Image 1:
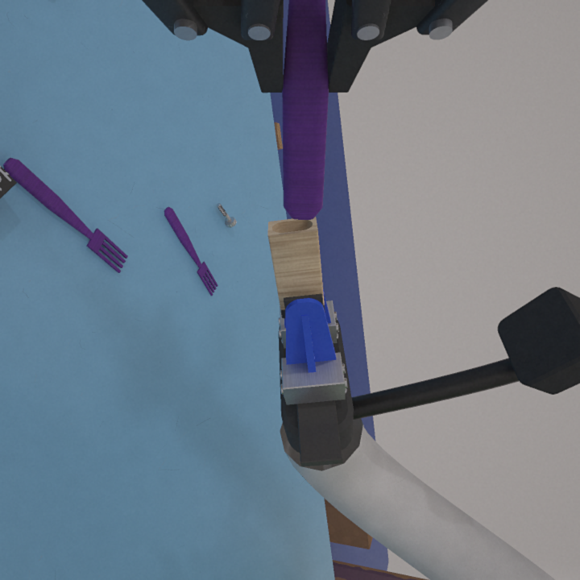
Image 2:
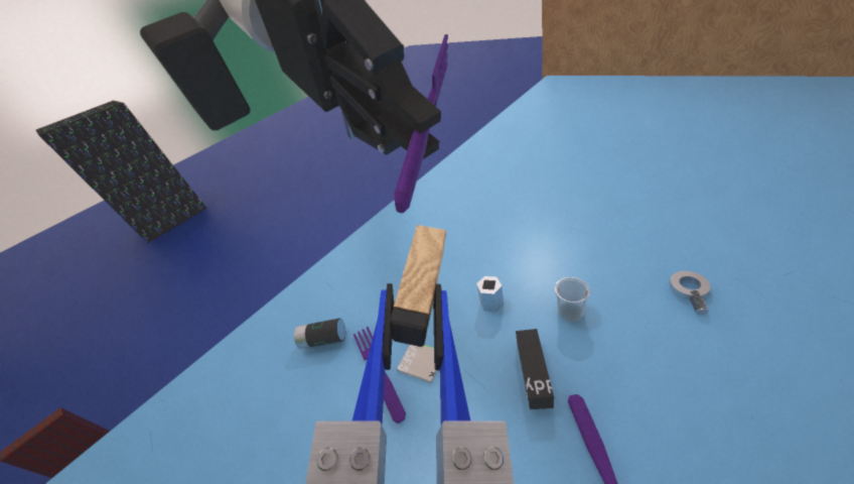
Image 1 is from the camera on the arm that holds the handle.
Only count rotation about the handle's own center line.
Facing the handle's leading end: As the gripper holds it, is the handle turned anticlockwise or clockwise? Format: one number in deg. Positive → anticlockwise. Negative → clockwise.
3
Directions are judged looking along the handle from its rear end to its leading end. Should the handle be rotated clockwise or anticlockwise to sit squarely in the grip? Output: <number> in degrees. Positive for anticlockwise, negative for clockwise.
3
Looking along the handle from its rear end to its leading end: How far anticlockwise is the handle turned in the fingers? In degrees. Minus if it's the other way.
-3
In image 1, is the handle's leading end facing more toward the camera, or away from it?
Away
